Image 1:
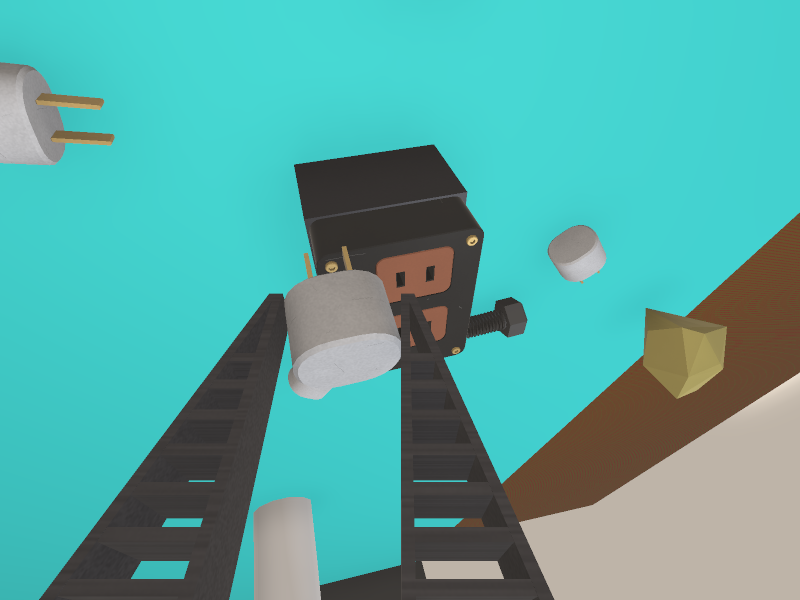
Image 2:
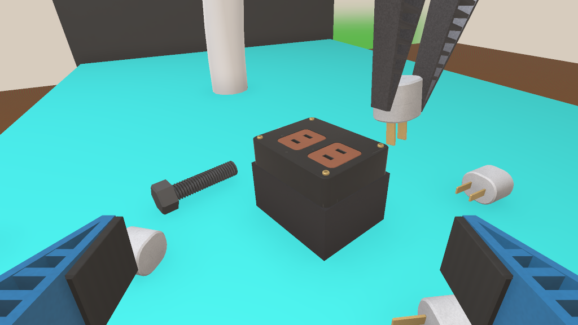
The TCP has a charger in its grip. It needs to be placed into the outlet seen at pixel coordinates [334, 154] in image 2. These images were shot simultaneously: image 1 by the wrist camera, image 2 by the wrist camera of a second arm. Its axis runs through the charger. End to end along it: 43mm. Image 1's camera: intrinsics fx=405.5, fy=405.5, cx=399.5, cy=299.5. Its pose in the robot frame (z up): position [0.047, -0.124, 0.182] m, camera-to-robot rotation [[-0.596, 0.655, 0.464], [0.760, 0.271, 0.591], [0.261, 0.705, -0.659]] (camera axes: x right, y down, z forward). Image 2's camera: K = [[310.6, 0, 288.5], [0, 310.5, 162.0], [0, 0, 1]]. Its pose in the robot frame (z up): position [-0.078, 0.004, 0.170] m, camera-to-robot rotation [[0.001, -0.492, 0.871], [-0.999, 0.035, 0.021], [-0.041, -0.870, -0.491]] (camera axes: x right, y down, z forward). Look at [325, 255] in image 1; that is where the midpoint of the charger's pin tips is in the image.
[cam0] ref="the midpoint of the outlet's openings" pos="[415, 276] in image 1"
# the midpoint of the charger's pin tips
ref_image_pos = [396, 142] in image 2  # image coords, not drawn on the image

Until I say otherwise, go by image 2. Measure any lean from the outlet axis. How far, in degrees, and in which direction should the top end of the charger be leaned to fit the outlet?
6° to the right
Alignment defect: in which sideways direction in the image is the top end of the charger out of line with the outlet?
Left
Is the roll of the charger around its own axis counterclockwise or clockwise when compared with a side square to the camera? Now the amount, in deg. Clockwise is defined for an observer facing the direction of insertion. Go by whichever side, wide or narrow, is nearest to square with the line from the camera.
clockwise, 35 deg
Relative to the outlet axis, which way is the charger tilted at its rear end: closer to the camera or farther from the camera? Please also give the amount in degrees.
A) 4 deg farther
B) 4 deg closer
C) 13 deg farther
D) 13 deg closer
A
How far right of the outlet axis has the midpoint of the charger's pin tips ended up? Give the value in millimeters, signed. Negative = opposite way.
40.9
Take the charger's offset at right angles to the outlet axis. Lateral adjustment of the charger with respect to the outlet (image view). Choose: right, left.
Left
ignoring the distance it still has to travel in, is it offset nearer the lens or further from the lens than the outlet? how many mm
further from the lens, 12.0 mm
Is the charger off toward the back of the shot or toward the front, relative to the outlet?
Toward the back
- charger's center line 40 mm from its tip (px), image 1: [348, 357]
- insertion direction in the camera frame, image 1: [-0.26, -0.70, 0.66]
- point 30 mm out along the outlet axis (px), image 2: [336, 113]
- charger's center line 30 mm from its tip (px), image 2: [397, 98]
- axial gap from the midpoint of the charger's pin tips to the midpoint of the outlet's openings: 7.0 mm
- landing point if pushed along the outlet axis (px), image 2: [395, 150]
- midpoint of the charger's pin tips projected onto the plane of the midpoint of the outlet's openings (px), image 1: [323, 242]
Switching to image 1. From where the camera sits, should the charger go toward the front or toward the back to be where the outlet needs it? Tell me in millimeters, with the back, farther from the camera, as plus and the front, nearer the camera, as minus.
+31.3 mm
